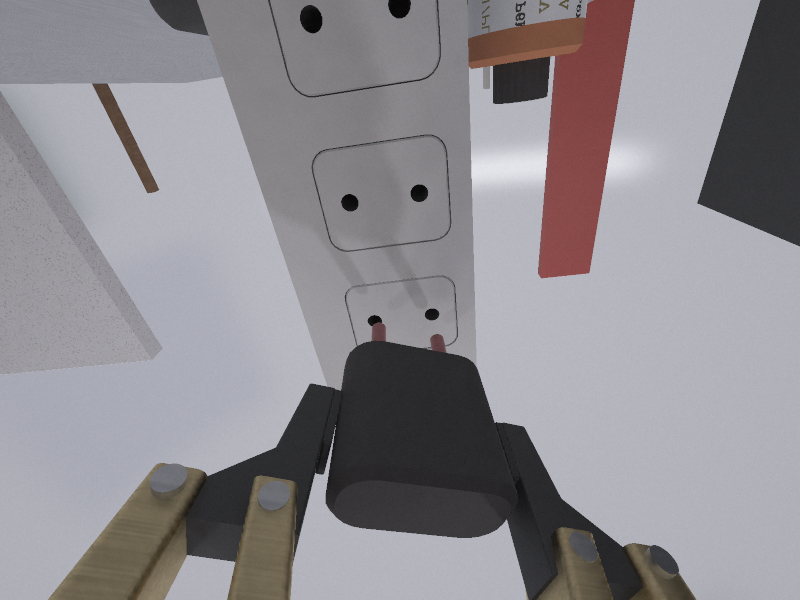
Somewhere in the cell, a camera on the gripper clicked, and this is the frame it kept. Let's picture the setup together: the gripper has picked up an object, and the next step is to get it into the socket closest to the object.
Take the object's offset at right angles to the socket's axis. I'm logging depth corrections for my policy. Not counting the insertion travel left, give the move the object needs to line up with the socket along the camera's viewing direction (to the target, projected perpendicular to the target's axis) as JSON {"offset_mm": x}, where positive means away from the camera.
{"offset_mm": -1.8}
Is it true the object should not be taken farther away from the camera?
Yes
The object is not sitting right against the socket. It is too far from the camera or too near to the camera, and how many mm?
Too far from the camera, by 1.8 mm.
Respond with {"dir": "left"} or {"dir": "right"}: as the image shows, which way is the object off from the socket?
{"dir": "right"}
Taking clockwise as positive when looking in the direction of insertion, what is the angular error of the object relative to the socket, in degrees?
23°
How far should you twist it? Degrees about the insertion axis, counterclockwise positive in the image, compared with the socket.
+23
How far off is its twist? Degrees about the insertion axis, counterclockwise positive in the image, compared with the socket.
-23
